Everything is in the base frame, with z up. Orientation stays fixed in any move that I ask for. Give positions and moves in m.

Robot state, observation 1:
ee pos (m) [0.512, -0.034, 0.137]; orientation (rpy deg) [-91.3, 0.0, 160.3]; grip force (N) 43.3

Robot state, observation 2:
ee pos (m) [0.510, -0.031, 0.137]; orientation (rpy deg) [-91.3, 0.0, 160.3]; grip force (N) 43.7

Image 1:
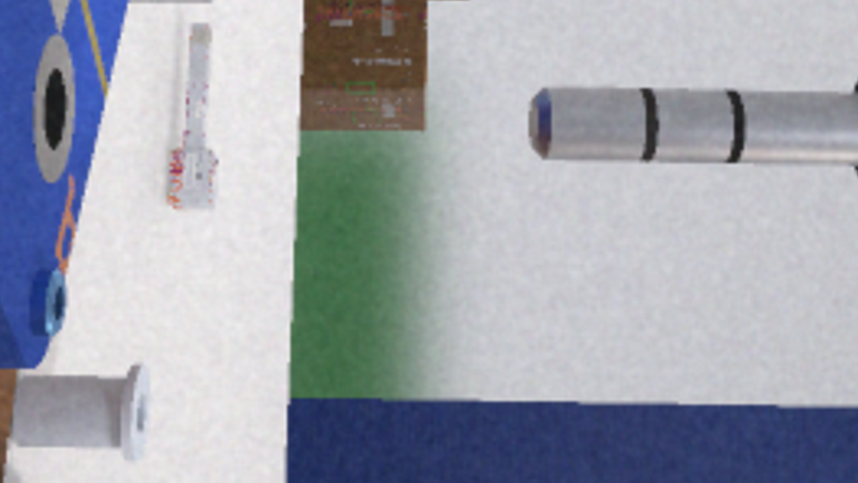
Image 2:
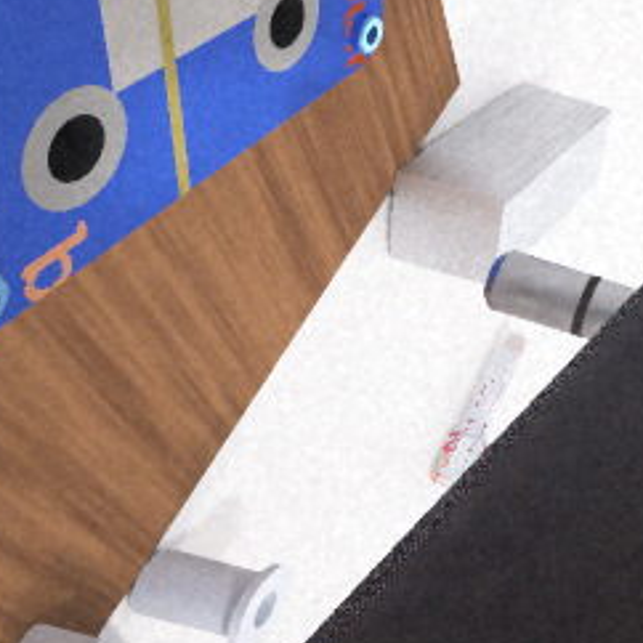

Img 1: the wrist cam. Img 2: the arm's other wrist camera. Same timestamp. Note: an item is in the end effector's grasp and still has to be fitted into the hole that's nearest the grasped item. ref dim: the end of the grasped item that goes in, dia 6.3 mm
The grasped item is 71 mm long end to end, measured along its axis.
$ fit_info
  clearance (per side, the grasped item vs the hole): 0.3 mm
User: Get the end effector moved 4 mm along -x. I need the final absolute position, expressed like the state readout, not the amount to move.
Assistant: [0.506, -0.031, 0.137]
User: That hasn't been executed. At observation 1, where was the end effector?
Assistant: [0.512, -0.034, 0.137]
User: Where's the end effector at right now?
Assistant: [0.510, -0.031, 0.137]
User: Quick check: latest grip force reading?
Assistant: 43.7 N
